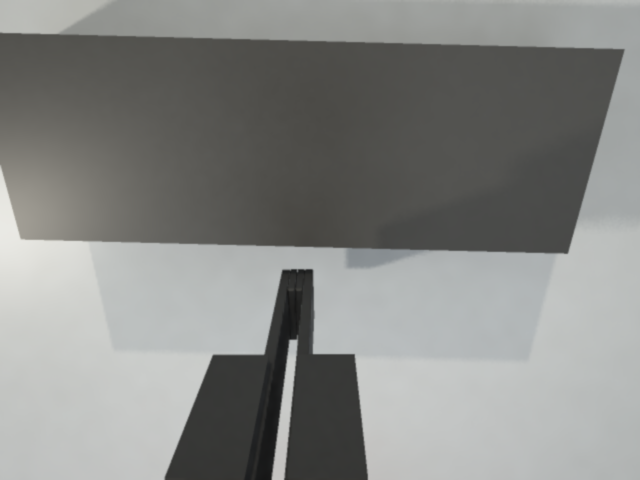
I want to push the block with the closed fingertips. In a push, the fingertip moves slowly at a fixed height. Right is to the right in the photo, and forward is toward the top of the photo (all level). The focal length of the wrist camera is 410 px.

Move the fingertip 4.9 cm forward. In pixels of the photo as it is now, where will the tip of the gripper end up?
[296, 158]

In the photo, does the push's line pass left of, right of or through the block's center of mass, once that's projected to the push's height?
Through it

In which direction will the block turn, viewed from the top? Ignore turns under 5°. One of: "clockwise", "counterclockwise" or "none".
none
